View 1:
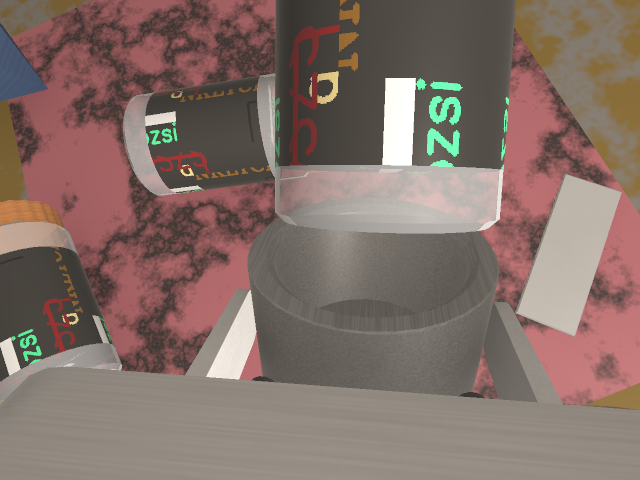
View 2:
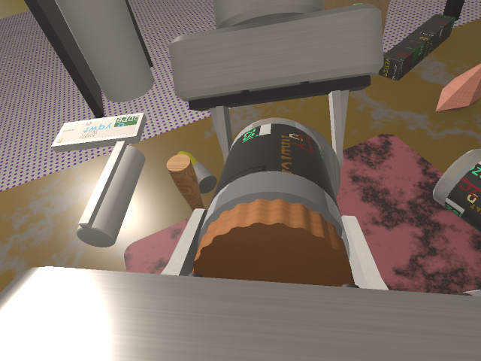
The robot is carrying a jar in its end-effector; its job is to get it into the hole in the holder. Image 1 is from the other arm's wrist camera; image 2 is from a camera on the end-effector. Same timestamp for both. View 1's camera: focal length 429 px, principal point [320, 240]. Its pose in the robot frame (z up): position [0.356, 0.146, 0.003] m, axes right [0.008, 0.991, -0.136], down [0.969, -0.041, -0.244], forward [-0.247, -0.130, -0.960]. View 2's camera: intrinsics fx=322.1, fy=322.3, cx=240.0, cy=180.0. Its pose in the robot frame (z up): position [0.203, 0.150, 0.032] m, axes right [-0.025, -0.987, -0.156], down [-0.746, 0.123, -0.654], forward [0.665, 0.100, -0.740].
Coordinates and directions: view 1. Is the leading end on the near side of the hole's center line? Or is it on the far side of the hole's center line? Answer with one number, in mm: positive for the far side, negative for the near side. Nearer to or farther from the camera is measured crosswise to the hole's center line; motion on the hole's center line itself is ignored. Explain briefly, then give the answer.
Leading end at [382, 221], hole at [369, 248]
Gap along the axis ≈ 13.6 mm
Pushed straight in, it lands at [380, 269]
Its miss has a component of 20.6 px to the near side
Scale that way ≈ 2.1 px/mm
Offset = 20.6 / 2.1 = 9.8 mm
Answer: -9.8

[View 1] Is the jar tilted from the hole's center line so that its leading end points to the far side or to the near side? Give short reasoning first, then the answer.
If it were straight, the jar would be seen about 62° from end-on
It's seen about 85° from end-on
Its back end leans 85 - 62 = 23° to the far side, so its leading end points to the near side
Answer: near side

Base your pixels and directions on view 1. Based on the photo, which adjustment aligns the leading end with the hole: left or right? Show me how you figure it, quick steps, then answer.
Leading end at [382, 221], hole at [369, 248]
Gap along the axis ≈ 13.6 mm
Pushed straight in, it lands at [380, 269]
Its miss has a component of 11.6 px right
Scale that way ≈ 3.88 px/mm
Offset = 11.6 / 3.88 = 3.0 mm
Answer: left
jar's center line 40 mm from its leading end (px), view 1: [389, 41]
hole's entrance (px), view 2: [282, 177]
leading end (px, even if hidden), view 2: [275, 161]
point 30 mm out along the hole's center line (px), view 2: [280, 181]
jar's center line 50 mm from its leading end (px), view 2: [273, 211]
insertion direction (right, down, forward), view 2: [0.17, -0.08, 0.98]
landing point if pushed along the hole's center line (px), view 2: [276, 161]
